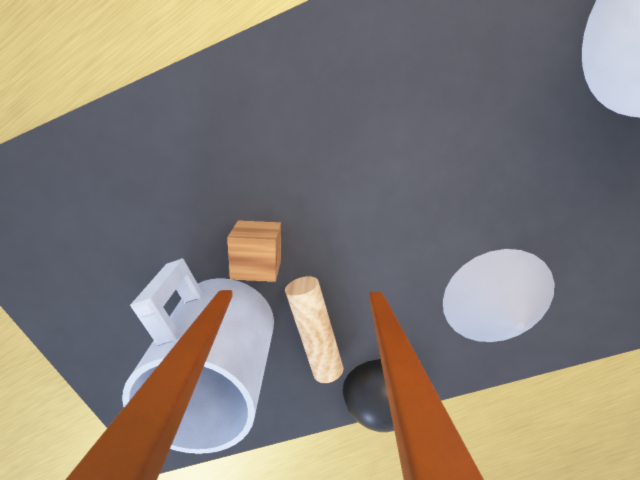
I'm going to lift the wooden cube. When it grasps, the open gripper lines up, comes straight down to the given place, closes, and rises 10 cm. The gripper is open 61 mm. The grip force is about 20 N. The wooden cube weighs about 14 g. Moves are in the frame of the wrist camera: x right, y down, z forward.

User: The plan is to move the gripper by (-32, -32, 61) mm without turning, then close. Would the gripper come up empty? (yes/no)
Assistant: yes

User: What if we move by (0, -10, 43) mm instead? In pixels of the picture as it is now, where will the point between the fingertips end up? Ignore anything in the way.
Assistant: (304, 265)

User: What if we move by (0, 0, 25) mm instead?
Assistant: (304, 286)

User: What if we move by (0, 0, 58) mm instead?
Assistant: (305, 279)

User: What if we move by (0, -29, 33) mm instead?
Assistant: (304, 230)

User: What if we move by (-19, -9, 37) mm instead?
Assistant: (270, 266)

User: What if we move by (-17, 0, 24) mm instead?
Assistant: (270, 287)

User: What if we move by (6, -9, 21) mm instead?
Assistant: (314, 270)

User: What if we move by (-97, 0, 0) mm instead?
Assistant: (82, 294)
